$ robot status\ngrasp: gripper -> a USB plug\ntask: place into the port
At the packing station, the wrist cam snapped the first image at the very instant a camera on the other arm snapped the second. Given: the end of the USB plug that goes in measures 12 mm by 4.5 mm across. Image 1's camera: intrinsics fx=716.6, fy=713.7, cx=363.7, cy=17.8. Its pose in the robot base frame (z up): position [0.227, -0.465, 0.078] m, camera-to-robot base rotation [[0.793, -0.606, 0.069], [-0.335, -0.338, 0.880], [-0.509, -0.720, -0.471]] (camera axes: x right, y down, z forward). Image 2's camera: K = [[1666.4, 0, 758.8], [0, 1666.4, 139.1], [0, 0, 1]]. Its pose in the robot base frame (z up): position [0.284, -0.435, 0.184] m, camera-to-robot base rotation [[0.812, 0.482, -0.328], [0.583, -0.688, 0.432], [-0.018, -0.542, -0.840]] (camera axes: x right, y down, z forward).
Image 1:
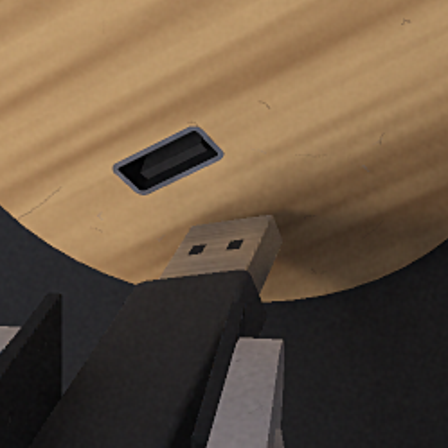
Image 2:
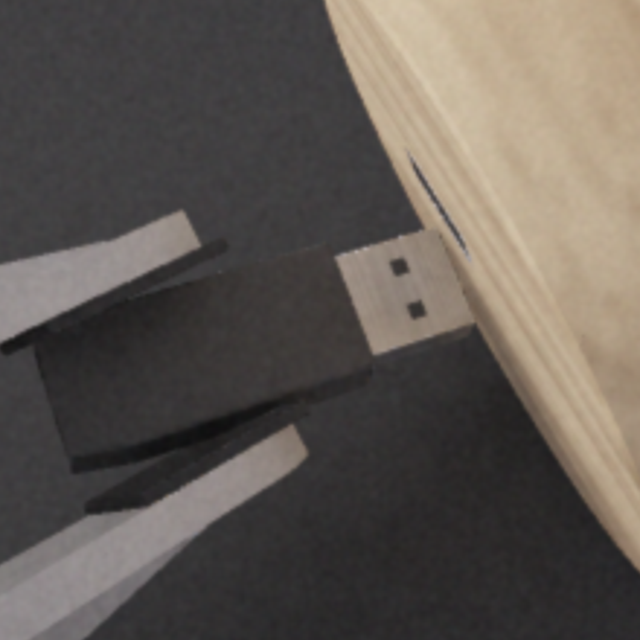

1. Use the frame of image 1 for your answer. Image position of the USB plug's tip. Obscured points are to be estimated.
[237, 233]

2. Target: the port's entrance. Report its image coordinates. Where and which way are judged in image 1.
[167, 161]

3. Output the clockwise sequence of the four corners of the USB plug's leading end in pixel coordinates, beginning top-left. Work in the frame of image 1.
[191, 224], [273, 213], [283, 241], [203, 251]

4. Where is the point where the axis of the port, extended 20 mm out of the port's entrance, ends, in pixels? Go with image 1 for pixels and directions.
[126, 299]

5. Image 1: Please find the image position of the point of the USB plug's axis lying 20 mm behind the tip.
[174, 351]

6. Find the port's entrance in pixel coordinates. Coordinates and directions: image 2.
[439, 206]

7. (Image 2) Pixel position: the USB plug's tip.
[454, 280]

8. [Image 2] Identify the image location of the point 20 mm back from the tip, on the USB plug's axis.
[276, 336]

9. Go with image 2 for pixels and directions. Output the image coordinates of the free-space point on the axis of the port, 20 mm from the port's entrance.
[261, 300]

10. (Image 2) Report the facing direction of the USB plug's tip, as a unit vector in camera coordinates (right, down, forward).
[0.85, -0.25, 0.46]

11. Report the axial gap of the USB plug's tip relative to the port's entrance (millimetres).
1.3

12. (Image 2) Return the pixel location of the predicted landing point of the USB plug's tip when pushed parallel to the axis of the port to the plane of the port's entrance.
[464, 275]

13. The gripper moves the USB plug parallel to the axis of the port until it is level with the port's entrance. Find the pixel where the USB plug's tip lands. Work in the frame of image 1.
[238, 225]

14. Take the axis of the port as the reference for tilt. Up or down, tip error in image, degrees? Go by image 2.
Down 11°

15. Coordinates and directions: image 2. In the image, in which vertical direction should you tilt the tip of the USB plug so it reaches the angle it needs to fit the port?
Up

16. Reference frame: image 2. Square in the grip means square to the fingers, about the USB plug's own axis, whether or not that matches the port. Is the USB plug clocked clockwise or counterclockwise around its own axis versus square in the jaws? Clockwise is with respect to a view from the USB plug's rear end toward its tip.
counterclockwise

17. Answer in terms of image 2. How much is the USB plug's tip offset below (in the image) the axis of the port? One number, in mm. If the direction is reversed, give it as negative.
7.8

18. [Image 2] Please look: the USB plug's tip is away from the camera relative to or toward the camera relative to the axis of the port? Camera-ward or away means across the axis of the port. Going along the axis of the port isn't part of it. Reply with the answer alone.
away

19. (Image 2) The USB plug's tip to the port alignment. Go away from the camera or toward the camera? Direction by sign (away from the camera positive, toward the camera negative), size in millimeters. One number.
-11.8

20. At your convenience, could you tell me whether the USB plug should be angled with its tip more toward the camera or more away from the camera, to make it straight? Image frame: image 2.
Toward

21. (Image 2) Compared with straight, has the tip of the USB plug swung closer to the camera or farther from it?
farther

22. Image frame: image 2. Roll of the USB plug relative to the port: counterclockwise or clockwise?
clockwise

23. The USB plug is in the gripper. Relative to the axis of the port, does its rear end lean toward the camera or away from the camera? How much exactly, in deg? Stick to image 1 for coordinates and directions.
8° toward

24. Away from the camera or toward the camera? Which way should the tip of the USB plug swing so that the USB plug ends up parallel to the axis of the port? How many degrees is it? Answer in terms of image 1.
8° toward
